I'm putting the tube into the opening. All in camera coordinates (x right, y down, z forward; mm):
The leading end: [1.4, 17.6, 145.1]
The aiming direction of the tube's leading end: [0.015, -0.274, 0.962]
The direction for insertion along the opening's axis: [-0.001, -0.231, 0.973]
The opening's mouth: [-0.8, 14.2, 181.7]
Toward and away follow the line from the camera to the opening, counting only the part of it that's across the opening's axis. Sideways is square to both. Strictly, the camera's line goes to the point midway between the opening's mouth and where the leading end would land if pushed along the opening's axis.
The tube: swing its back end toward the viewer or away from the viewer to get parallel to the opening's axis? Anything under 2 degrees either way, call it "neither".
Toward
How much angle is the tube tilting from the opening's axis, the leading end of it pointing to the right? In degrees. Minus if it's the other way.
1
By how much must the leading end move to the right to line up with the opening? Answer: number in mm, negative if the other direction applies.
-2.2
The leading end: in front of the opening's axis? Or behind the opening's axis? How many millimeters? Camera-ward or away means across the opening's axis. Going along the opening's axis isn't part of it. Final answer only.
In front, 5.2 mm
